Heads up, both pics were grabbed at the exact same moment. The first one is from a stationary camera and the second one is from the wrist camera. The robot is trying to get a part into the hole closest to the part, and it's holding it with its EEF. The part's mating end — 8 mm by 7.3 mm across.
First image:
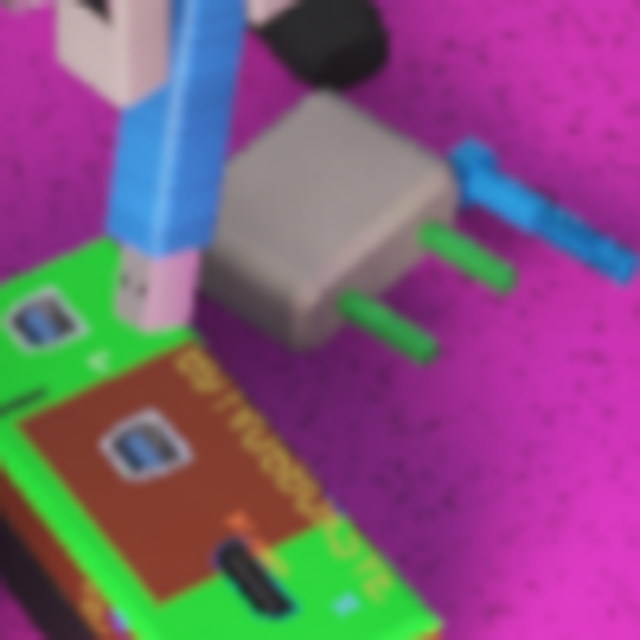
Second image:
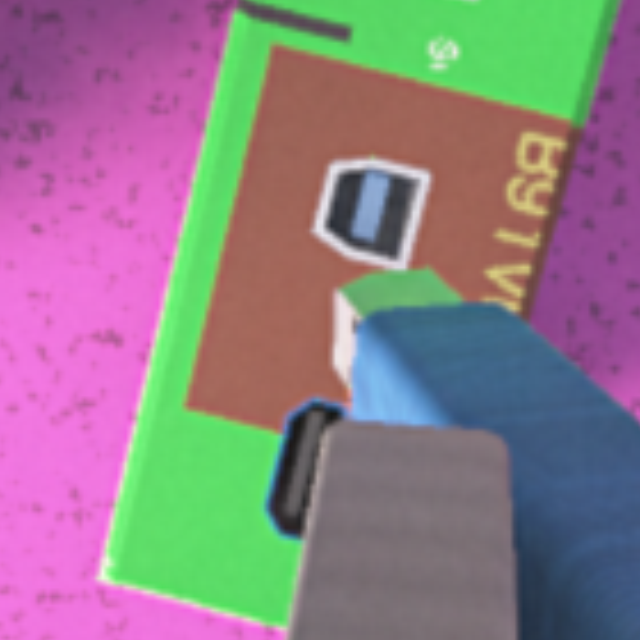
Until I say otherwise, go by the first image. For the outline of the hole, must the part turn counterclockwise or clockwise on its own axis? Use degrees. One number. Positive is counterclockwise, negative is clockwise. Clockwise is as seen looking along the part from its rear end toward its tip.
-10
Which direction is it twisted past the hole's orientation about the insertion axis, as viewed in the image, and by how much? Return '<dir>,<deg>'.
counterclockwise,10
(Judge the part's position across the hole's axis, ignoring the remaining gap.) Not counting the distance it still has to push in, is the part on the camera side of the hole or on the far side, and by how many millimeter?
On the far side, 2.8 mm.
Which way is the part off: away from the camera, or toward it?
away
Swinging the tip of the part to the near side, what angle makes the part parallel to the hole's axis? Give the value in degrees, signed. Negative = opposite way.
-21
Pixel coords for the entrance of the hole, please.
(144,447)
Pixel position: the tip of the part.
(147,318)
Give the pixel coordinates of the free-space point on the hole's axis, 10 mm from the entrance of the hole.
(142,399)
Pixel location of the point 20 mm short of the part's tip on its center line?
(167,181)
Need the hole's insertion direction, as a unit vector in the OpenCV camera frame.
[0.01, 0.66, 0.75]
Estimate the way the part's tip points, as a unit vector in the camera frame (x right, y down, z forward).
[-0.13, 0.88, 0.46]
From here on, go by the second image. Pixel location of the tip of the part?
(380,322)
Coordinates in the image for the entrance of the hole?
(370,210)
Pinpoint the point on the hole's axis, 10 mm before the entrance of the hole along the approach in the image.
(360,259)
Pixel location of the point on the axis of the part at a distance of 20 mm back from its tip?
(474,432)
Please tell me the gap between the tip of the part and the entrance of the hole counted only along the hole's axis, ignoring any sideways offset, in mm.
23.2
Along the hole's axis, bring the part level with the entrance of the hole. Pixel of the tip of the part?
(398,197)
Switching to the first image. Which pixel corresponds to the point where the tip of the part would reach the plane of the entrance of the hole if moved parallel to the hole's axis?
(150,431)
